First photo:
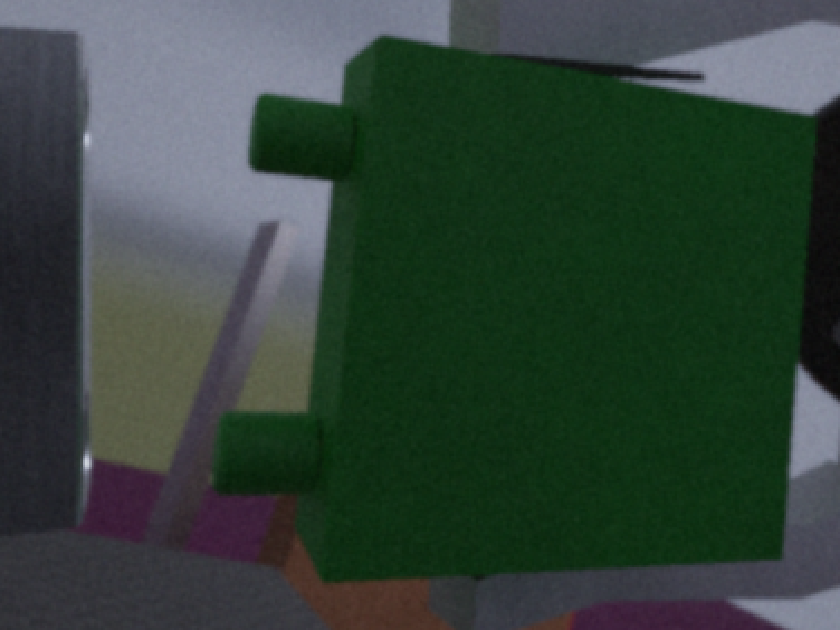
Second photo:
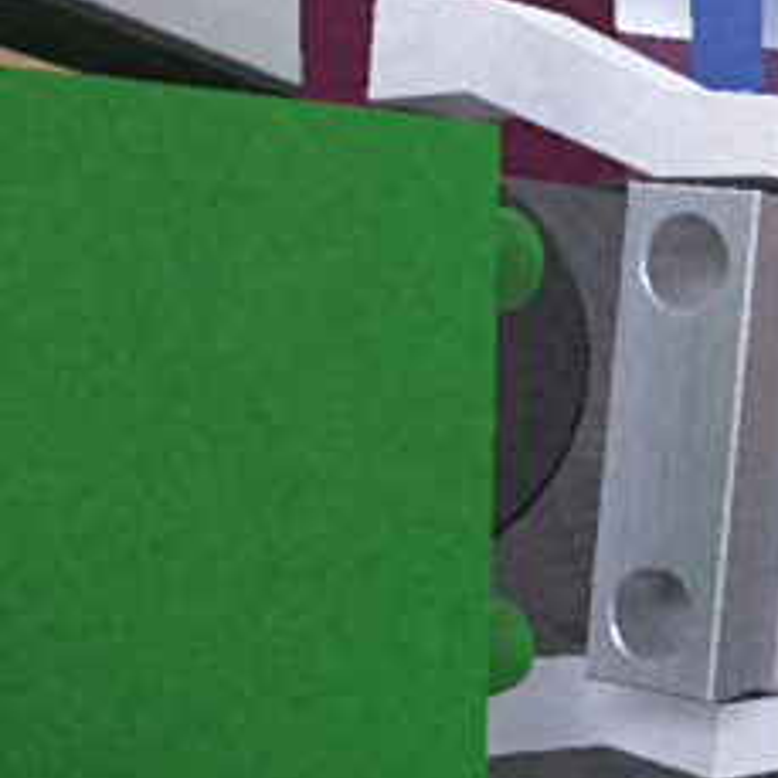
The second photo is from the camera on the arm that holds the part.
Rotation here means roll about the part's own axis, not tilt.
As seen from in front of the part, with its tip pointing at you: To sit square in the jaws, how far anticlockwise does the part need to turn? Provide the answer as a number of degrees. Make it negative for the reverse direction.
-8
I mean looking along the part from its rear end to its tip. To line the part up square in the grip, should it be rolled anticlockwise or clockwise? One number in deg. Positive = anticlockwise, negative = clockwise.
8
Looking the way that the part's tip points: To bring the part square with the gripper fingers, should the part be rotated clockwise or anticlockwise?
Anticlockwise
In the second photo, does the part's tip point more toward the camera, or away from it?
Away
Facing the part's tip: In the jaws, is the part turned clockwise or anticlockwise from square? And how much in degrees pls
Anticlockwise, 8°
